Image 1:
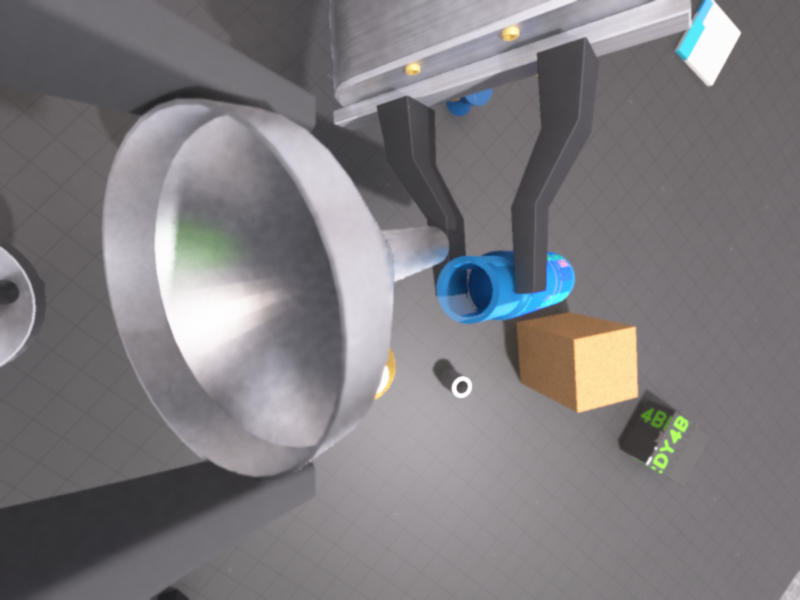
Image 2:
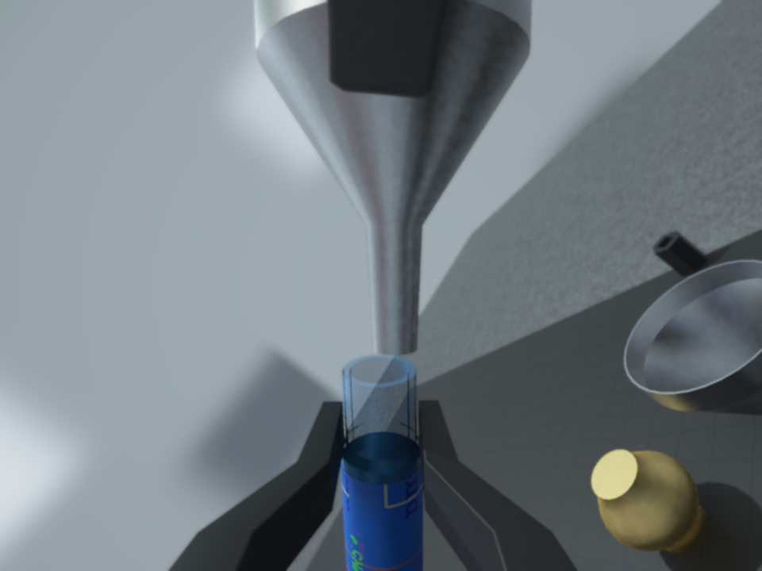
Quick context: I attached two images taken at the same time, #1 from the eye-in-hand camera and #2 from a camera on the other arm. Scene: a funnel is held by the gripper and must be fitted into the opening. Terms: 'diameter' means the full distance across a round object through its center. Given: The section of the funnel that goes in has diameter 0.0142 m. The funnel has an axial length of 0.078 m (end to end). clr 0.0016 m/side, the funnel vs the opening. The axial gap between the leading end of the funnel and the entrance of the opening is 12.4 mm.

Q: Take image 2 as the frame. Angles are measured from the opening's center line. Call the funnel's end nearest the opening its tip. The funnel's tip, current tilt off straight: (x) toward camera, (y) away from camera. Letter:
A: x
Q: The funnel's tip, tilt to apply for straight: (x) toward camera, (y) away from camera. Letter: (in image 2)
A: y
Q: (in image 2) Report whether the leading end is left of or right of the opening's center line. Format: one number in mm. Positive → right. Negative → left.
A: +4
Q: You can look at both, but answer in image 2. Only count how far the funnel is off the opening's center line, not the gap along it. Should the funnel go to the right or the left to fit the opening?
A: It should go to the left.
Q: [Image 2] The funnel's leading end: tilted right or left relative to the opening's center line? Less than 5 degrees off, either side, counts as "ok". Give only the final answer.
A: ok
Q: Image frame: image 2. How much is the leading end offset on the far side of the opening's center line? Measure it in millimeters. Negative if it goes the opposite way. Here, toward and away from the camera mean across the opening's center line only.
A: -14
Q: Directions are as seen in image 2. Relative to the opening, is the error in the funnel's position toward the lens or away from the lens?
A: Toward the lens
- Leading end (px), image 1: [432, 245]
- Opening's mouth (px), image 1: [466, 290]
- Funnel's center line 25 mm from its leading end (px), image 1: [384, 257]
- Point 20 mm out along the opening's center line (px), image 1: [436, 294]
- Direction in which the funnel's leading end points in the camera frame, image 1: [0.56, -0.21, 0.81]
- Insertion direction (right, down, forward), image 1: [0.56, -0.07, 0.83]
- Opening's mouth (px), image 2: [379, 369]
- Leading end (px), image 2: [394, 349]
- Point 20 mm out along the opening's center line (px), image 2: [377, 304]
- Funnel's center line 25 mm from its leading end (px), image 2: [393, 250]
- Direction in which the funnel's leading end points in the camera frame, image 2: [0.01, 0.99, 0.12]
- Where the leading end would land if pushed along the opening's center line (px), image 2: [395, 393]
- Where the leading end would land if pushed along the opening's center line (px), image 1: [450, 246]
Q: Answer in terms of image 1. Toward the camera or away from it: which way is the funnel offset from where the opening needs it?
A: Away
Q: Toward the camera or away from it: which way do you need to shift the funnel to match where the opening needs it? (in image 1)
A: Toward
